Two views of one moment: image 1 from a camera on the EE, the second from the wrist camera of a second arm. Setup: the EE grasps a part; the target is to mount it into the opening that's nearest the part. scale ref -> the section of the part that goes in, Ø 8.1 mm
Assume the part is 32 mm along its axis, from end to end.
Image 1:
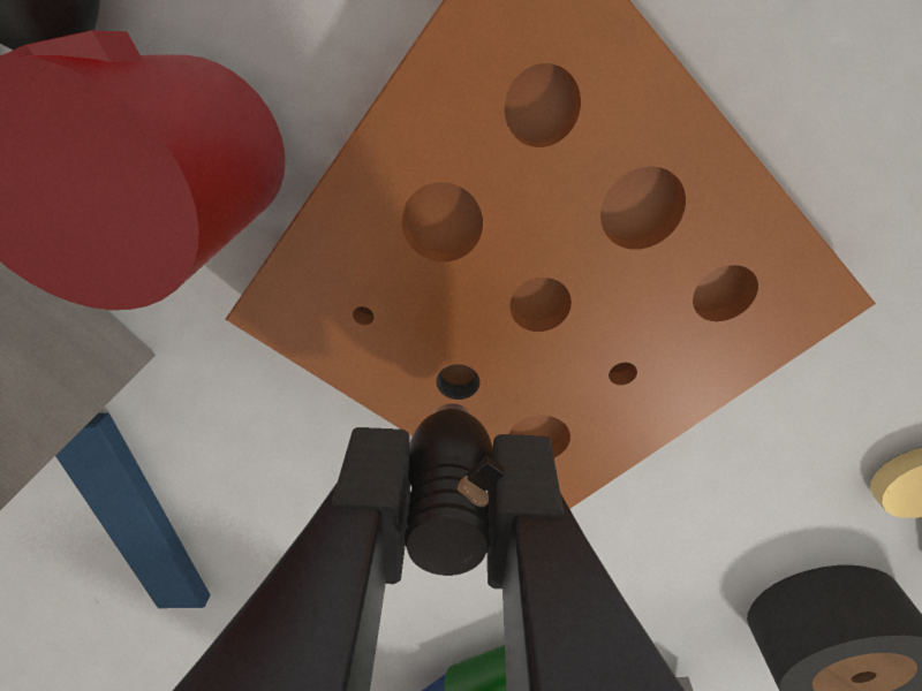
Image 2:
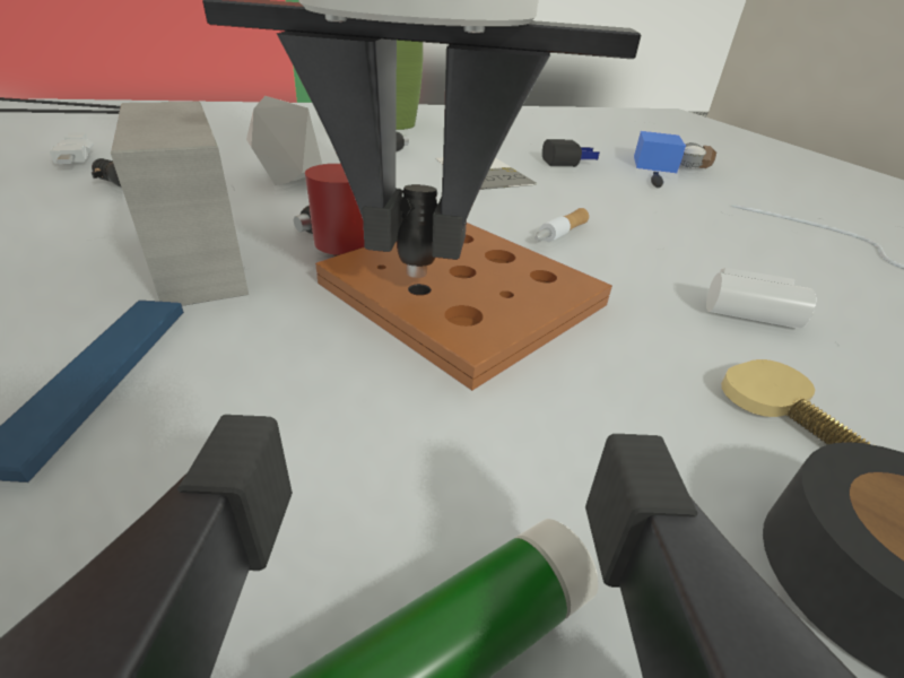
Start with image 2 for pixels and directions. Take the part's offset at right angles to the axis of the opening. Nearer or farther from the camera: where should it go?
farther

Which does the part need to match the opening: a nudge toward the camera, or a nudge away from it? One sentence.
It needs a nudge away from the camera.

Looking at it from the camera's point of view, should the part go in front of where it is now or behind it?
behind

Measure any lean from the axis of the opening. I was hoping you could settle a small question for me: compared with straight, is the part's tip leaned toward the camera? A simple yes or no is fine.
Yes

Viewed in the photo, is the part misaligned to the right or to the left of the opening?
Left

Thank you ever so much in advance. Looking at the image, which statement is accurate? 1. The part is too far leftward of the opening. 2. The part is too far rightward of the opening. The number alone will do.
1
